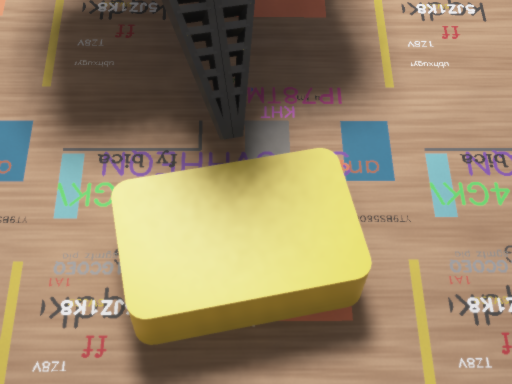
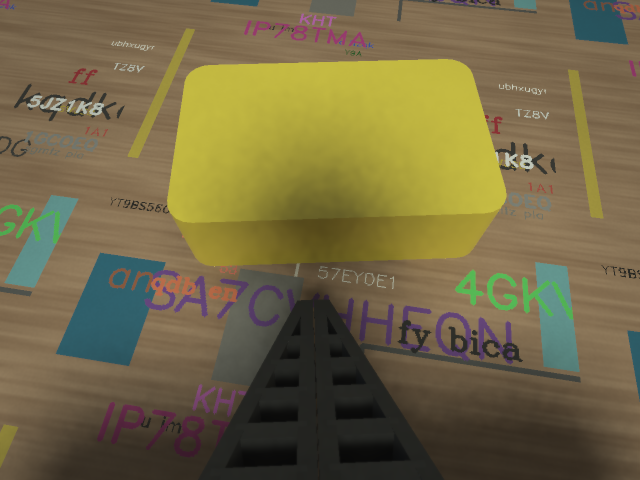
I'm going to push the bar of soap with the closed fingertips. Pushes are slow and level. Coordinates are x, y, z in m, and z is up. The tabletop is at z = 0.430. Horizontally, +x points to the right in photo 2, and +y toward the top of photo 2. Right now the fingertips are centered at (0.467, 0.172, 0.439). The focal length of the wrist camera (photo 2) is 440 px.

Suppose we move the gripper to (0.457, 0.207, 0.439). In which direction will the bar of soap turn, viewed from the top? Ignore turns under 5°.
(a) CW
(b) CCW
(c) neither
a
